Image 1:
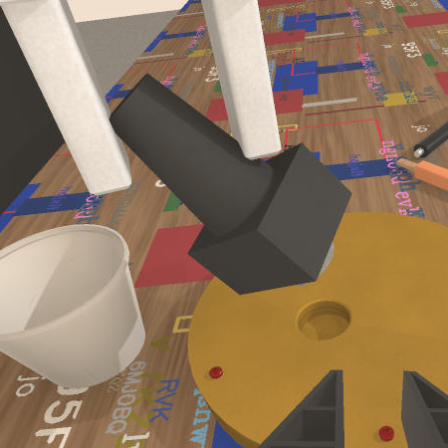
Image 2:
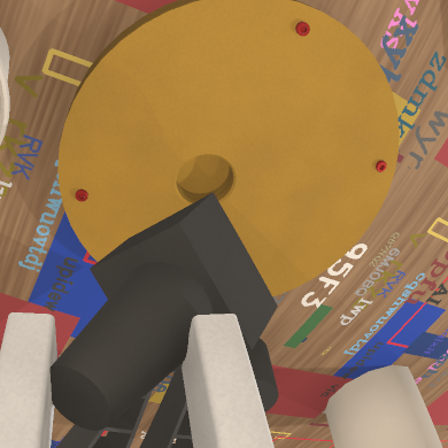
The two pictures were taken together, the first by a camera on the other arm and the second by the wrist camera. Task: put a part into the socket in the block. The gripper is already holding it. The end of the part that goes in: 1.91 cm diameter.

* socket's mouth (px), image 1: [323, 318]
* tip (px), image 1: [312, 262]
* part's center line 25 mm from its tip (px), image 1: [255, 212]
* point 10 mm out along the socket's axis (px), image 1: [320, 299]
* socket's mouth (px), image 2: [205, 181]
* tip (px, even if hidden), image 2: [211, 259]
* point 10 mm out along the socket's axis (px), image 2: [209, 197]
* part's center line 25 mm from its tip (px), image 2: [175, 298]
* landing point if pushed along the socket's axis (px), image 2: [197, 197]
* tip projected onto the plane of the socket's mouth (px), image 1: [324, 331]

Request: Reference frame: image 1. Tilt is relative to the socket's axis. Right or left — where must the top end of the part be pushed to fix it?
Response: It must be pushed to the right.

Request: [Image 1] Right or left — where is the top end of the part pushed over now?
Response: It is pushed over to the left.

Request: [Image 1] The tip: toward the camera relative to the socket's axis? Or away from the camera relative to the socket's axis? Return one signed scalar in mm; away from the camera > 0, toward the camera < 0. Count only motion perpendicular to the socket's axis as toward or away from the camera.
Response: -7

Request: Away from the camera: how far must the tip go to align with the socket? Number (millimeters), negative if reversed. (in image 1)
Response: 7

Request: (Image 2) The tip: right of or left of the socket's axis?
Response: left

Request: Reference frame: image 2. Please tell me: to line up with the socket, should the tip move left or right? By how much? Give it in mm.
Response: 4 mm right

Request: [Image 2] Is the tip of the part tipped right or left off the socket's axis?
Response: right

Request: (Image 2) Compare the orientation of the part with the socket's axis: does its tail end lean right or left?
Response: left

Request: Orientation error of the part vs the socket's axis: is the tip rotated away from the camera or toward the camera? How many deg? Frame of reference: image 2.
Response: 22 degrees away

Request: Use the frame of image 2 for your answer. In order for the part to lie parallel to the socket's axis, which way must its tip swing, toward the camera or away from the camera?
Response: toward
